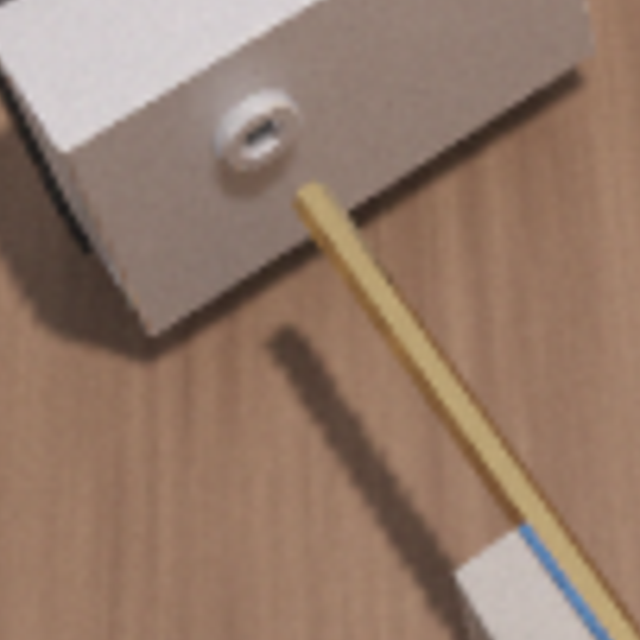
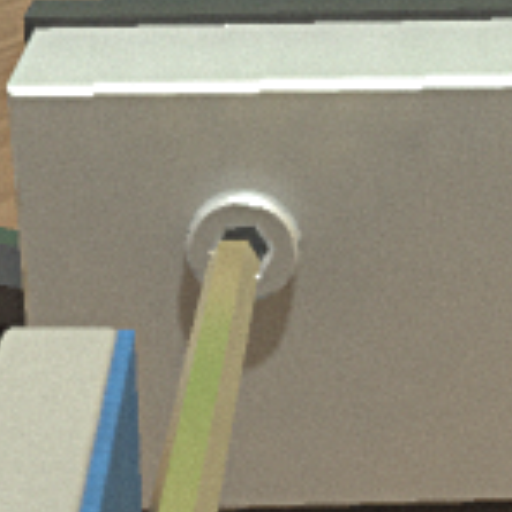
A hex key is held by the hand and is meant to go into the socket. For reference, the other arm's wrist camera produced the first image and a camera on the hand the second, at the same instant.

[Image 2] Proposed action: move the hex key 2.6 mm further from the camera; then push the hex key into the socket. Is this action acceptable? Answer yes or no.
Yes. It's already straight, so go ahead.
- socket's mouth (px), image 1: x=263, y=138
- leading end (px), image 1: x=307, y=194
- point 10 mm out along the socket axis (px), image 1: x=315, y=212
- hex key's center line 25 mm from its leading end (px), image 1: x=447, y=393
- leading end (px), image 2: x=234, y=261
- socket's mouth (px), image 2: x=242, y=251
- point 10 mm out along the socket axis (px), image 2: x=235, y=297
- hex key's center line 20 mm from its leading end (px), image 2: x=214, y=356
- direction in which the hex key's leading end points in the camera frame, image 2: [-0.05, -0.33, 0.94]
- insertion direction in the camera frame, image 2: [-0.06, -0.36, 0.93]
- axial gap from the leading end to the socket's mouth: 9.6 mm
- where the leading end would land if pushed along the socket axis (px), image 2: x=241, y=218
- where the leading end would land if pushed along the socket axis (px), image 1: x=257, y=123
